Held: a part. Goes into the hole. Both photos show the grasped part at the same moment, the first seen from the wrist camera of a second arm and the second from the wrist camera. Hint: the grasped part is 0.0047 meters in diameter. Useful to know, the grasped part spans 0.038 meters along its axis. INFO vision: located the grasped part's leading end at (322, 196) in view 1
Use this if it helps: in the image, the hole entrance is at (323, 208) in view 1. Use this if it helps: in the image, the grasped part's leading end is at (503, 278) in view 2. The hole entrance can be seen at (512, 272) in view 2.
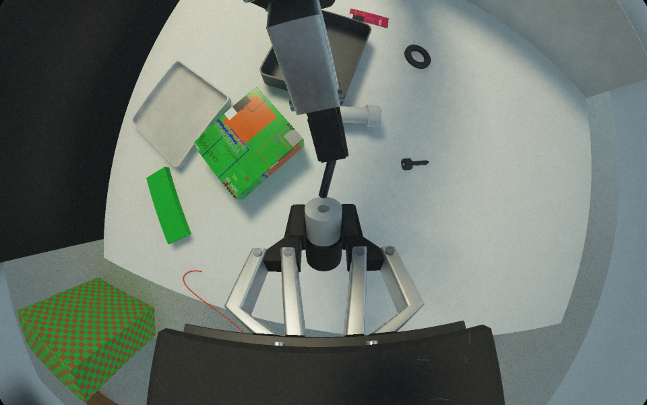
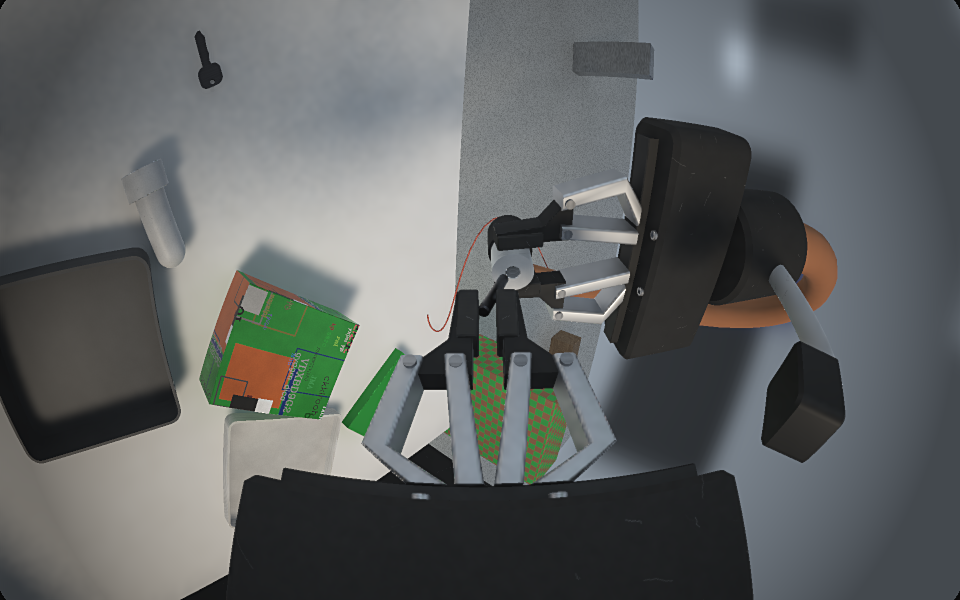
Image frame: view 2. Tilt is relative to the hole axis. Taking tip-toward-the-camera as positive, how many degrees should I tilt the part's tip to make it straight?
16 degrees

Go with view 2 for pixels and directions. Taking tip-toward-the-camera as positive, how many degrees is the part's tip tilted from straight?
-16 degrees
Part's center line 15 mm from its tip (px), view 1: (329, 170)
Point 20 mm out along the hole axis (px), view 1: (322, 176)
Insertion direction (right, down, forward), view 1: [0.01, 0.78, 0.63]
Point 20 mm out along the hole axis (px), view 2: (516, 298)
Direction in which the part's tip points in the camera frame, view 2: [0.26, -0.38, 0.89]
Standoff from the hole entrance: 4 mm
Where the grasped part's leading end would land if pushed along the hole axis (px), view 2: (503, 273)
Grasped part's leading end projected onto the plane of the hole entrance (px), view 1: (322, 202)

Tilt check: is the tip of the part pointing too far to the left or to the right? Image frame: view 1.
left

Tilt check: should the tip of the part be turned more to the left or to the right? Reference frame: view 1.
right

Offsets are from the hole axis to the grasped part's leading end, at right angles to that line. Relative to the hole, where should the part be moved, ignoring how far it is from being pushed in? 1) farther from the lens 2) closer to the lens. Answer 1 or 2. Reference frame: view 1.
2
